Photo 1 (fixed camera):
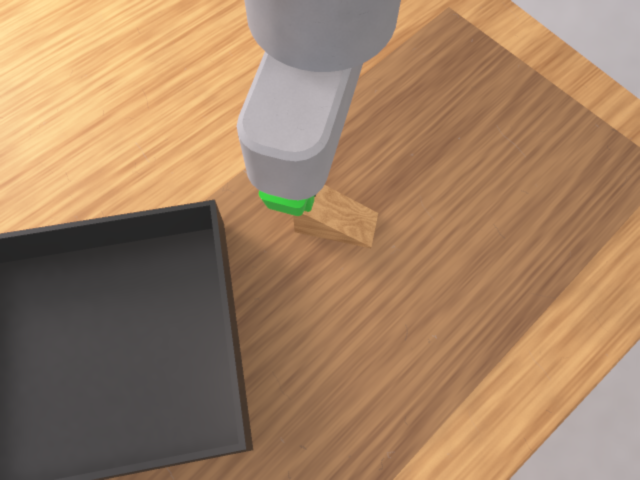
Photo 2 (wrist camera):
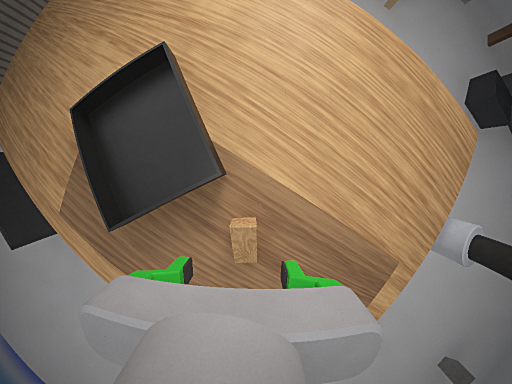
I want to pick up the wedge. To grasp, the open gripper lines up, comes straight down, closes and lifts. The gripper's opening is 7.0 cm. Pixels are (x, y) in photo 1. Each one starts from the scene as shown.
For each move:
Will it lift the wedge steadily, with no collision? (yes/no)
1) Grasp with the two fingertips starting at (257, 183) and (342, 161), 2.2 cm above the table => no
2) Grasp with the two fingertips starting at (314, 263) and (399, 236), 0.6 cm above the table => no
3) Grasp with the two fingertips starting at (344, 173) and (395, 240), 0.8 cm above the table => no
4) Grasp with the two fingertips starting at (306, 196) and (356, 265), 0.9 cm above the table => no
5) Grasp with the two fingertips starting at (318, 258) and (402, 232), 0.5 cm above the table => no
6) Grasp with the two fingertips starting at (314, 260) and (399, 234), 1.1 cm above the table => no
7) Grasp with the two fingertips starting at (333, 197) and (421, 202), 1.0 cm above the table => no
